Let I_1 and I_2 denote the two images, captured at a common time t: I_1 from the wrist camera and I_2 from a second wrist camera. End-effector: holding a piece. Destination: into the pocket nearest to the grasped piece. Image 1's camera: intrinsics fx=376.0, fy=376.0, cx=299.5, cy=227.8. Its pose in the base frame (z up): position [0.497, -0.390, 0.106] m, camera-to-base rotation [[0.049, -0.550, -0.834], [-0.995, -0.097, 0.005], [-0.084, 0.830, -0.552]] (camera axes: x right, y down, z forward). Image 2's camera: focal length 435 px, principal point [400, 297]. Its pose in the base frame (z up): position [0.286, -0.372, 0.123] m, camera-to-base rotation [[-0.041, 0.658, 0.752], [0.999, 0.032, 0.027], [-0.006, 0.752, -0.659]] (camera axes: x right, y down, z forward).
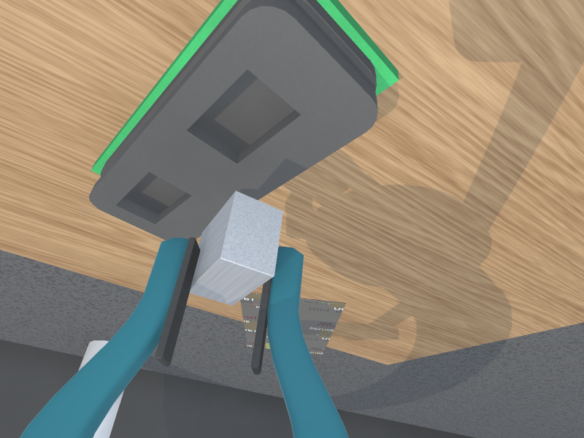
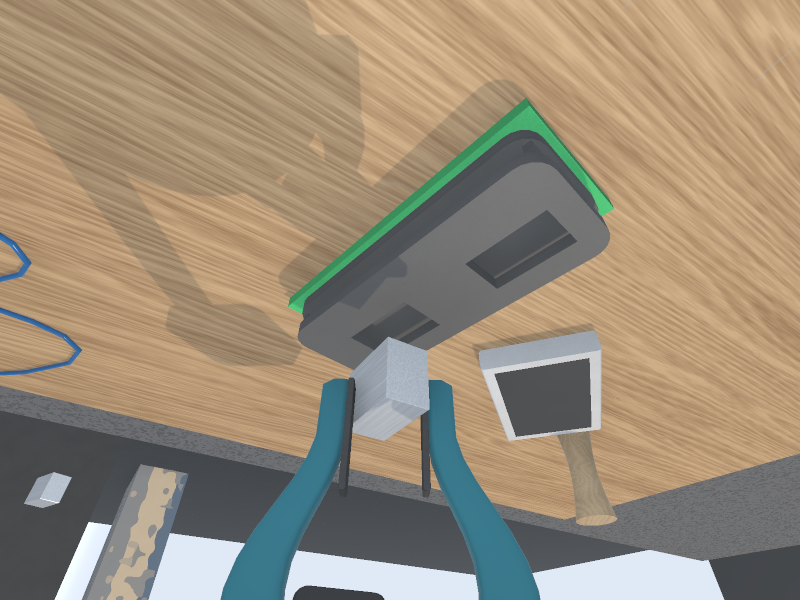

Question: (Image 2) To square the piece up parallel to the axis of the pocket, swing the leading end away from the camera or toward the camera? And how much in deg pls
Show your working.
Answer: Leading end at [387, 362]
20 mm back along its center line: [385, 420]
If it were straight, that would be at [385, 420]
The difference has a component of 0.0 px away from the camera
At about 1.52 px/mm, that's 0.0 / 1.52 = 0.0 mm
Its rear end leans asin(0.0 / 20) = 0° that way
Final answer: 0°

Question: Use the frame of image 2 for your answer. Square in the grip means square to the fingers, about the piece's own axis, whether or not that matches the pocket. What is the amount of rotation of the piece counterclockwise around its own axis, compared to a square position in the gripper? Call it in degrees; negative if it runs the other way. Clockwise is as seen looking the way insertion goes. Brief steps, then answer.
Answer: Across its leading end, its midline runs from [367, 356] to [405, 368]
Square in the fingers, that would run from [365, 362] to [408, 362]
So it's rolled about 31° clockwise
Final answer: -31

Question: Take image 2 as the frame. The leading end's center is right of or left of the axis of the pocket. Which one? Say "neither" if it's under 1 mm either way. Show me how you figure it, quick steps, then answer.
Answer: Leading end at [387, 362], pocket at [394, 331]
Gap along the axis ≈ 24.2 mm
Pushed straight in, it lands at [388, 305]
Its miss has a component of 6.4 px left
Scale that way ≈ 2.68 px/mm
Offset = 6.4 / 2.68 = 2.4 mm
Final answer: Left

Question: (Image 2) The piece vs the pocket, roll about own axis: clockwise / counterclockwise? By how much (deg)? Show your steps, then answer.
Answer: Across its leading end, its midline runs from [367, 356] to [405, 368]
Matched to the pocket, that would run from [370, 354] to [402, 370]
So it's rolled about 12° counterclockwise
Final answer: 12° counterclockwise

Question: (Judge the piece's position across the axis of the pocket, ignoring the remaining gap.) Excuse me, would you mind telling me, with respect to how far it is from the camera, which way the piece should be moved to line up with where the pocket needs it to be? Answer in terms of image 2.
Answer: Farther from the camera

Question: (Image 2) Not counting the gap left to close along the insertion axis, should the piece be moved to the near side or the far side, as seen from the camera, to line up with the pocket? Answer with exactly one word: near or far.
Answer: far
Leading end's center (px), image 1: [240, 221]
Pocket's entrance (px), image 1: [241, 122]
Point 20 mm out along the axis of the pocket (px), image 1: [228, 174]
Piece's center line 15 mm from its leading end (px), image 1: [230, 267]
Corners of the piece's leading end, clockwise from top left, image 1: [235, 190], [283, 210], [244, 247], [202, 231]
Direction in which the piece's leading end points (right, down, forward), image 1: [0.08, -0.83, 0.55]
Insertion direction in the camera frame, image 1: [0.08, -0.83, 0.55]
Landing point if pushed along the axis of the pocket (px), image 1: [253, 160]
